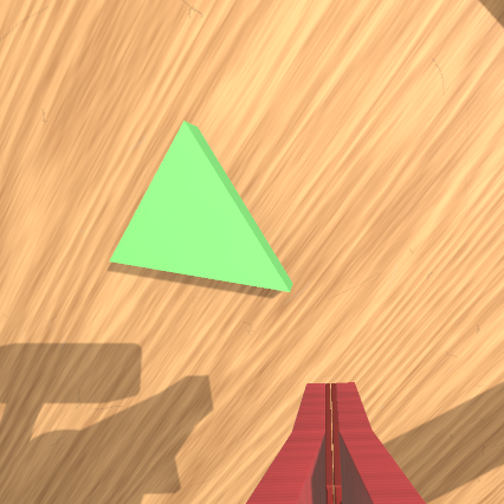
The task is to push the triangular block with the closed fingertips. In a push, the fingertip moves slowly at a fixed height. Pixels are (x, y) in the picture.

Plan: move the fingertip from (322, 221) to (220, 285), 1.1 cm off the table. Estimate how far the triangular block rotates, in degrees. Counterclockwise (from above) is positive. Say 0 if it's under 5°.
-46
